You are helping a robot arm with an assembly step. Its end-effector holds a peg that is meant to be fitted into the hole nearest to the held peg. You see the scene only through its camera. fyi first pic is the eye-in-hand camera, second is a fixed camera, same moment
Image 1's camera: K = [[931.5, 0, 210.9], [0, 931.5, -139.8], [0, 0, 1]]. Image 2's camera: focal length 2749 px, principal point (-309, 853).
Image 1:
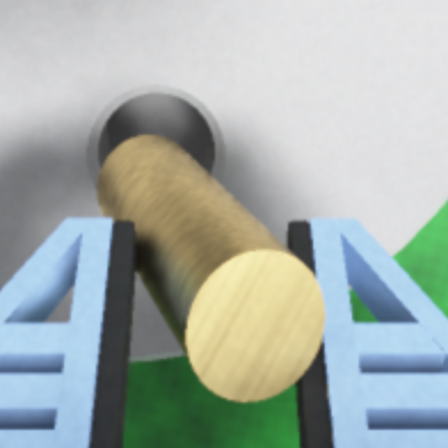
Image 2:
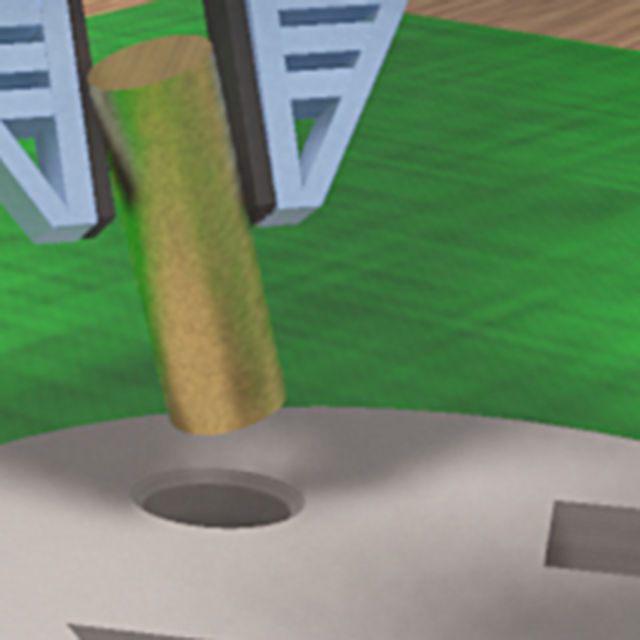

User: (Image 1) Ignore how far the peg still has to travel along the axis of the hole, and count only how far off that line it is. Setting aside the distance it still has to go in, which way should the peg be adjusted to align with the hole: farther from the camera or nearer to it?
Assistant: Nearer
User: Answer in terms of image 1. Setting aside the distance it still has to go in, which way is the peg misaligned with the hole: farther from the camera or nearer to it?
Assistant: Farther
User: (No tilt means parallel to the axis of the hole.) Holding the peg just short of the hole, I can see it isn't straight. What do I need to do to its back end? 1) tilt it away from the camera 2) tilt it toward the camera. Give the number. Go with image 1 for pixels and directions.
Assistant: 1
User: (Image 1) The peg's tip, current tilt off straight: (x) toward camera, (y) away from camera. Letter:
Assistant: y
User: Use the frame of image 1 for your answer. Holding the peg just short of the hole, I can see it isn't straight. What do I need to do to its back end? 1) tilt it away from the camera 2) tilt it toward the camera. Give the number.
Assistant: 1
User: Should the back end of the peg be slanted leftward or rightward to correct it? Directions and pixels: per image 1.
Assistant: It should be slanted leftward.
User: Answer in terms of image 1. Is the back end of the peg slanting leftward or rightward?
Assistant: It slants rightward.
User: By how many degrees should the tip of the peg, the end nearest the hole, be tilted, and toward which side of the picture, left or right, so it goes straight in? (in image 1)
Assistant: 17° to the right
